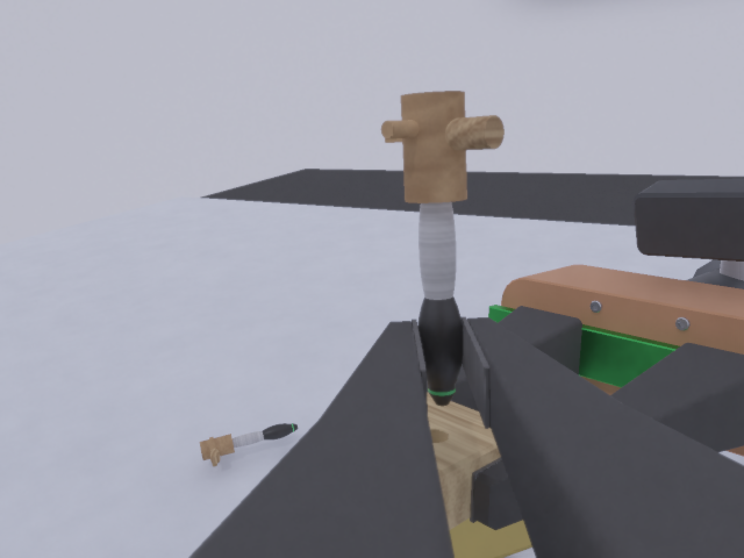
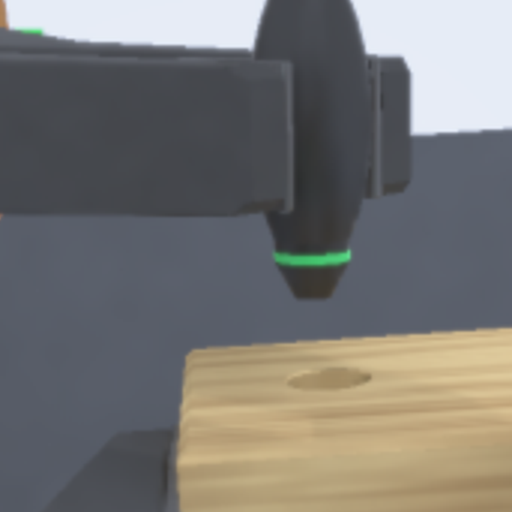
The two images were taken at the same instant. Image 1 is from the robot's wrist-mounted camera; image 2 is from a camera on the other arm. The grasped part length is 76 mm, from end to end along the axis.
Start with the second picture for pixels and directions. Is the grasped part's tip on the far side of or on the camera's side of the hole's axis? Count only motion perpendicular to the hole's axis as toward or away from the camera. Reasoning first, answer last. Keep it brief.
The second picture: tip at (312, 297), hole at (327, 378)
The first picture: tip at (442, 403), hole at (432, 435)
Let g be the gap along the axis, d the offset away from the second picture's camera, and s the offset to the right in the second picture
s ≈ -1.0 mm
In the second picture it looks 7.7 mm out along the axis: 0.97 g + 0.26 d = 7.7
In the first picture it looks 2.1 mm across the axis (right is positive): -0.69 d - 0.73 s = 2.1
Solving: g = 8.5 mm, d = -2.0 mm
So: Camera's side
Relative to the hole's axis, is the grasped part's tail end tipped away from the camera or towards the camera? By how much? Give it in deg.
Away, 3°
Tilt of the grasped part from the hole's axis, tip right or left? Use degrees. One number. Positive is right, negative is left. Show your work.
Tip at (312, 297)
20 mm back along its center line: (309, 79)
If it were straight, that would be at (300, 80)
The difference has a component of 8.7 px right
At about 10.99 px/mm, that's 8.7 / 10.99 = 0.8 mm
Its tail end leans asin(0.8 / 20) = 2° that way, so its tip points left
So: -2
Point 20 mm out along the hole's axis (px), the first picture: (435, 360)
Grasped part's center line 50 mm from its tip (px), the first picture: (436, 206)
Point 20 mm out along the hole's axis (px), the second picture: (316, 170)
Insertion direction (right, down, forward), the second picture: [0.07, 0.97, 0.24]
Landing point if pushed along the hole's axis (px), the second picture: (317, 385)
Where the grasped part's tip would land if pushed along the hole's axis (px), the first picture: (441, 434)
